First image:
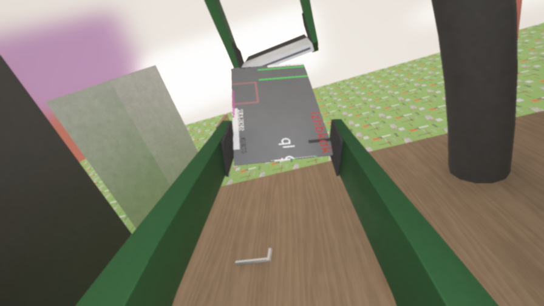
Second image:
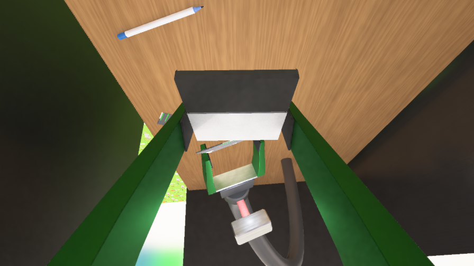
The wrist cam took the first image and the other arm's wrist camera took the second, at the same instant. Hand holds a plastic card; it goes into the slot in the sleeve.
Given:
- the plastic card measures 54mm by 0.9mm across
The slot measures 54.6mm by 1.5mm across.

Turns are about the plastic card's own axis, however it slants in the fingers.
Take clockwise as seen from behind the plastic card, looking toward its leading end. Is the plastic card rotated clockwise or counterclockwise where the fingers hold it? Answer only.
Clockwise

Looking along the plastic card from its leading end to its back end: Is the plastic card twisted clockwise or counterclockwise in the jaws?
Counterclockwise

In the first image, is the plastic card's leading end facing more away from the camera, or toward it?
Away
